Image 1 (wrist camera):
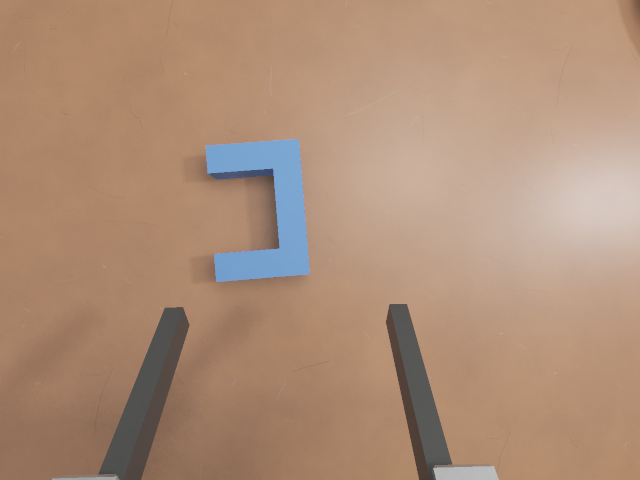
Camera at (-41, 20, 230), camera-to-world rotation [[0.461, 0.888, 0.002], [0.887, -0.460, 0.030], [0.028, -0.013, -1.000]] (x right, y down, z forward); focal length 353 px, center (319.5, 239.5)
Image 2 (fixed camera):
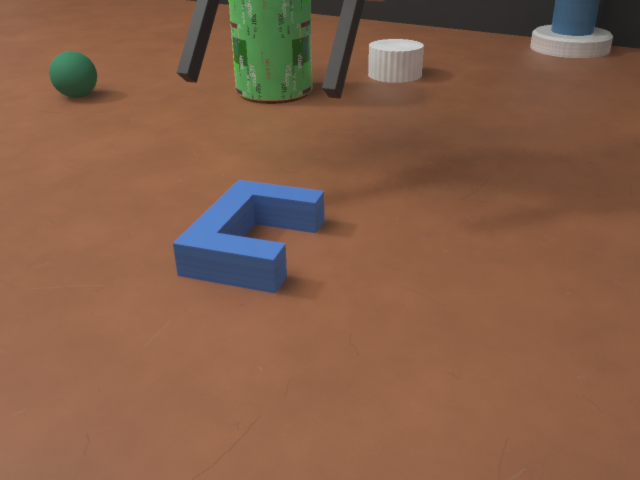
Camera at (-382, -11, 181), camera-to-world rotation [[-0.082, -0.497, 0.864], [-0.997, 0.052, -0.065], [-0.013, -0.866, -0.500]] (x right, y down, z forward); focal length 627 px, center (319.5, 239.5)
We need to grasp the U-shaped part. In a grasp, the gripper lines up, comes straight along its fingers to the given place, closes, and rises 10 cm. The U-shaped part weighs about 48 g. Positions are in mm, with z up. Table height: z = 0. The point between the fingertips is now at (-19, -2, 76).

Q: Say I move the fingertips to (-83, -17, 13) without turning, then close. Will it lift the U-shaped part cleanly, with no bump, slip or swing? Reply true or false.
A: false
